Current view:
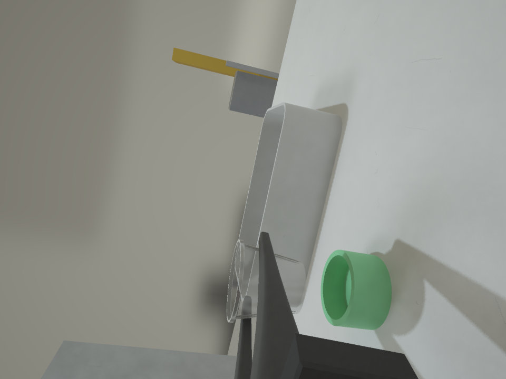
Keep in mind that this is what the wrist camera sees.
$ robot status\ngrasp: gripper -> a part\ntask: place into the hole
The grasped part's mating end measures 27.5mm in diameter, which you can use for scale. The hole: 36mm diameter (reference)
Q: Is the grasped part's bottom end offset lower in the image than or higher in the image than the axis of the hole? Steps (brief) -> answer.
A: Leading end at (297, 287), hole at (335, 286)
Gap along the axis ≈ 25.5 mm
Pushed straight in, it lands at (340, 292)
Its miss has a component of 5.5 px down in the image
Scale that way ≈ 1.83 px/mm
Offset = 5.5 / 1.83 = 3.0 mm
Answer: Lower

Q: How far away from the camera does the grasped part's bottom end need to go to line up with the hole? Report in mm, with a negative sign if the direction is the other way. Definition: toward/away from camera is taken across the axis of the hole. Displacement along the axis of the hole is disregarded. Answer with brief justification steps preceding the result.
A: Leading end at (297, 287), hole at (335, 286)
Gap along the axis ≈ 25.5 mm
Pushed straight in, it lands at (340, 292)
Its miss has a component of 5.4 px closer to the camera
Scale that way ≈ 0.81 px/mm
Offset = 5.4 / 0.81 = 6.7 mm
Answer: 6.7

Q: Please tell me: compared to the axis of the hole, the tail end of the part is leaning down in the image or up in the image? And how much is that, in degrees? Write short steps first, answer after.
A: Leading end at (297, 287)
30 mm back along its center line: (243, 280)
If it were straight, that would be at (243, 279)
The difference has a component of 0.9 px down in the image
At about 1.97 px/mm, that's 0.9 / 1.97 = 0.5 mm
Its tail end leans asin(0.5 / 30) = 1° that way, so its leading end points up in the image
Answer: Down, 1°
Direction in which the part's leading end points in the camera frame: [0.98, 0.16, 0.14]
